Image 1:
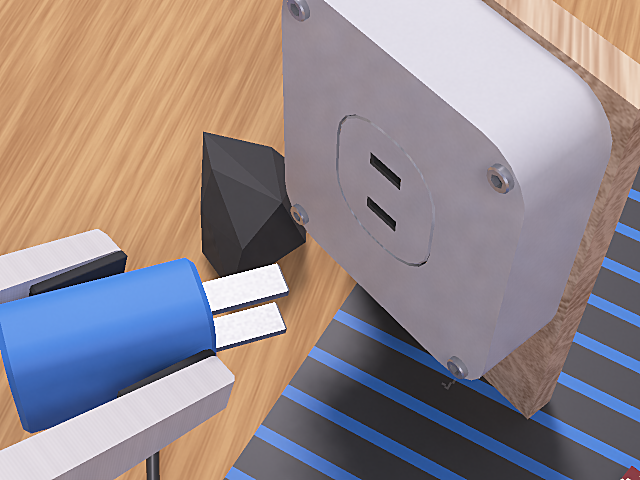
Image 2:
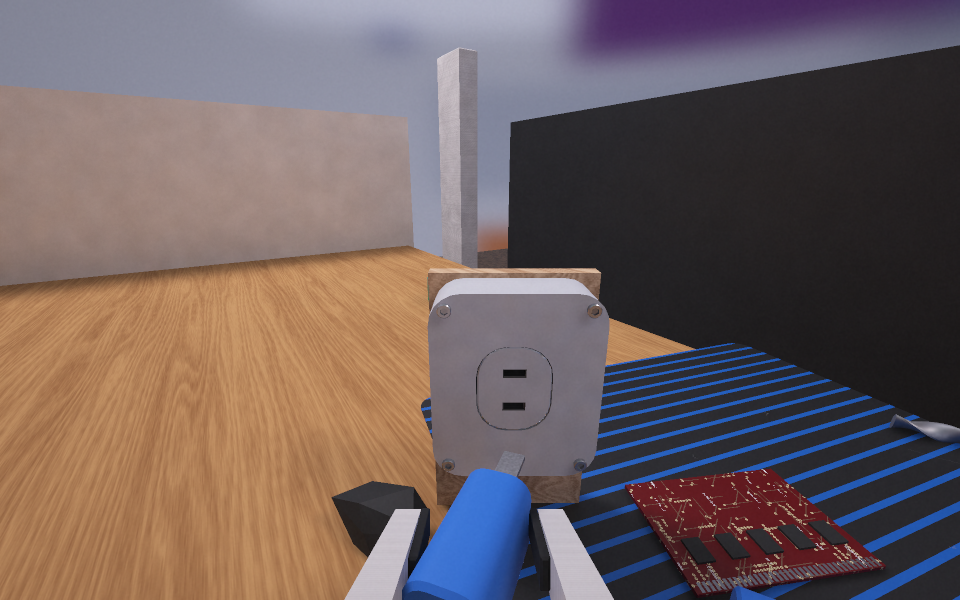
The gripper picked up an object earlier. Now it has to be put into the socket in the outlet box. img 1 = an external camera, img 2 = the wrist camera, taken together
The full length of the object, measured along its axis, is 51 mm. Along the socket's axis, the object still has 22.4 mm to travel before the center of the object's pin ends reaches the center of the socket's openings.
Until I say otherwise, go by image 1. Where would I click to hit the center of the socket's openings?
(383, 193)
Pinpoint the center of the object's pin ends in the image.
(283, 298)
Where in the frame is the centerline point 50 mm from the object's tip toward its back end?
(11, 371)
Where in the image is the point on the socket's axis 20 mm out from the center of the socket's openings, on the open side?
(298, 251)
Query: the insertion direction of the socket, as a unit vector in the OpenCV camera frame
[0.76, -0.52, 0.38]
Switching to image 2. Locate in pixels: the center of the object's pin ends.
(514, 473)
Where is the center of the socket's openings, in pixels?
(514, 390)
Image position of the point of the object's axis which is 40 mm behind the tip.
(462, 593)
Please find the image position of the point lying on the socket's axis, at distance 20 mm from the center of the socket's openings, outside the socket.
(520, 425)
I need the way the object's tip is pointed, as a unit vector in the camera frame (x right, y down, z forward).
[0.35, -0.23, 0.91]
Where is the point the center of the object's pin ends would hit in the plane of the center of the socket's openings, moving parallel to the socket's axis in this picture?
(508, 427)
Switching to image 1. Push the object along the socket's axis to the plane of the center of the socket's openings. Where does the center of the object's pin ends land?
(373, 235)
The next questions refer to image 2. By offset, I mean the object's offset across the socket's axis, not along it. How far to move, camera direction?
14.5 mm toward the camera.
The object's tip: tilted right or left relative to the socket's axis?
right
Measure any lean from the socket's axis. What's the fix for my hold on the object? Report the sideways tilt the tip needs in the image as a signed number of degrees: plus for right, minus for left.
-20°
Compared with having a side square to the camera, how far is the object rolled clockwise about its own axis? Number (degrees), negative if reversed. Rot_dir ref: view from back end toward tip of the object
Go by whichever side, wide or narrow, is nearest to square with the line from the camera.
-17
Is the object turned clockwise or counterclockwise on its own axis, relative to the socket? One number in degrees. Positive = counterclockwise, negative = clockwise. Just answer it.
0
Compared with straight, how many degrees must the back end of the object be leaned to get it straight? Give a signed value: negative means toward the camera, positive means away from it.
+6°
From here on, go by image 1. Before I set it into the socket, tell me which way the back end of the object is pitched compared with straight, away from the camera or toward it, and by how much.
Away from the camera by 7°
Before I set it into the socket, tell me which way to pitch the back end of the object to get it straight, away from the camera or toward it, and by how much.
Toward the camera by 7°
